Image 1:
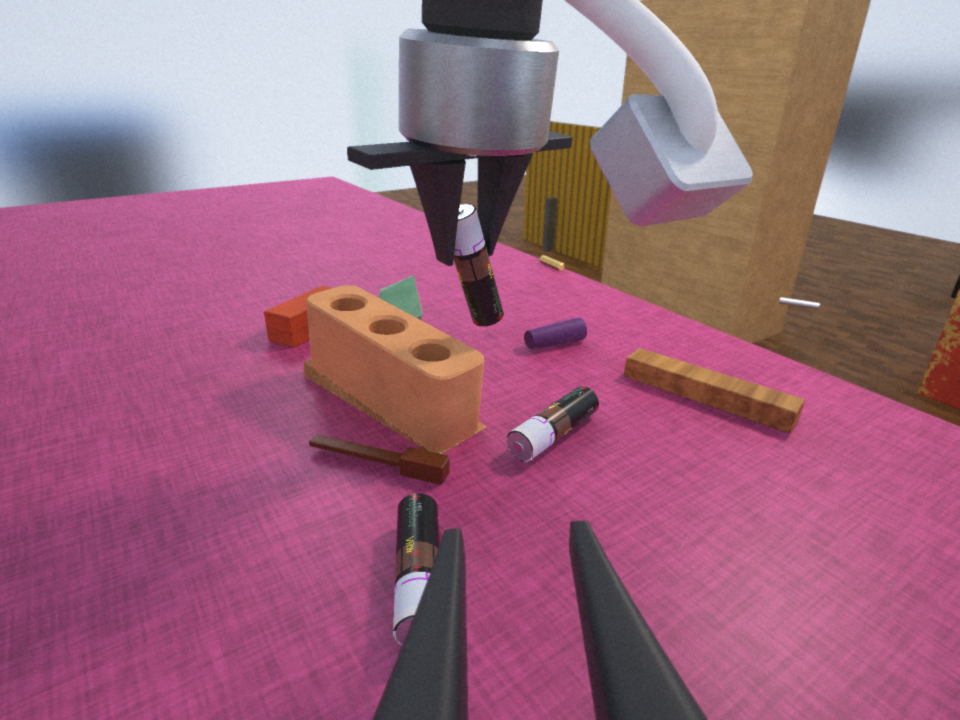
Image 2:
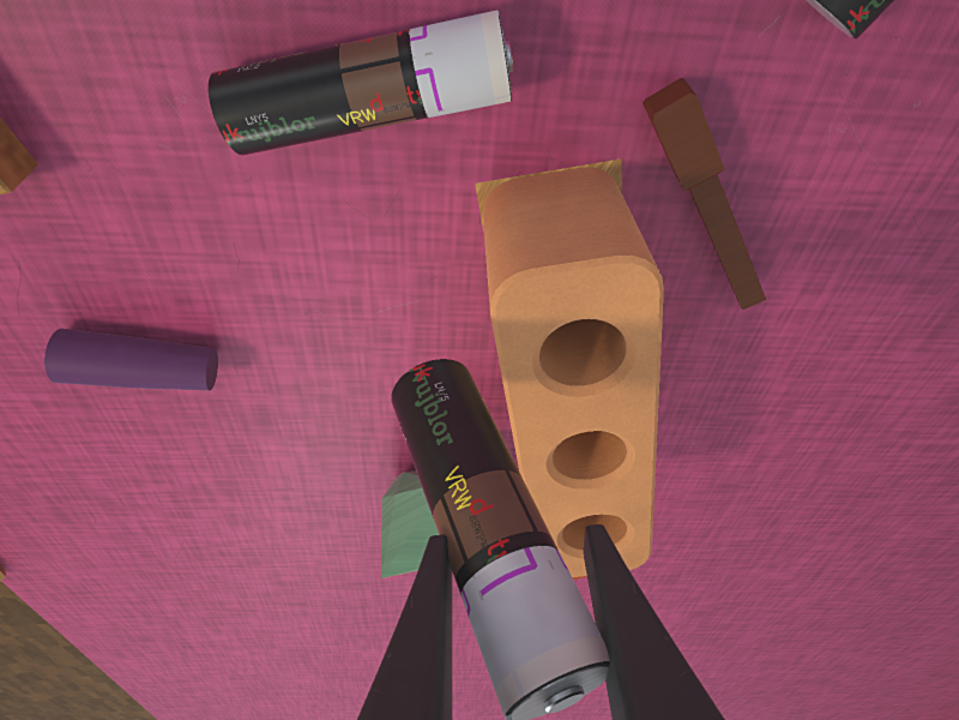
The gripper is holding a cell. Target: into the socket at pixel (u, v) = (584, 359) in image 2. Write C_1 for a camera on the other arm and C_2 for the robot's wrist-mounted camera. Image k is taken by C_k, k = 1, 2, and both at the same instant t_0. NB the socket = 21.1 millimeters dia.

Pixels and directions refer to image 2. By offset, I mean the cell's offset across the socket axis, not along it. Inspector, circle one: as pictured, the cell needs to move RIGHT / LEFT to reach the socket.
Right
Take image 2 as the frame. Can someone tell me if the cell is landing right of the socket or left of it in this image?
It's landing left of it.
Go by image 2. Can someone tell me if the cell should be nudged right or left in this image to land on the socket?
It should be nudged right.
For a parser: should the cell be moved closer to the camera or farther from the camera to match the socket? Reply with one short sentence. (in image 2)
It should be moved farther from the camera.
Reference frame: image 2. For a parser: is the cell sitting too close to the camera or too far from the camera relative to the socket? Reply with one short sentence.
It is too close to the camera.
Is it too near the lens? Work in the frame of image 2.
Yes
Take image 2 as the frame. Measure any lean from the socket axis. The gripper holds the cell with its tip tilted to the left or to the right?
The tip is tilted to the left.
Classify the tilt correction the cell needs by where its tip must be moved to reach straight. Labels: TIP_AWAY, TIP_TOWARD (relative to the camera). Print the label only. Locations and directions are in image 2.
TIP_AWAY
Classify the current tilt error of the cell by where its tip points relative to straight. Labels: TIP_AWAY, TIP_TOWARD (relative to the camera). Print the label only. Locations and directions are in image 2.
TIP_TOWARD
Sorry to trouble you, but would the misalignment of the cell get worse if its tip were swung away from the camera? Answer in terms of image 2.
No
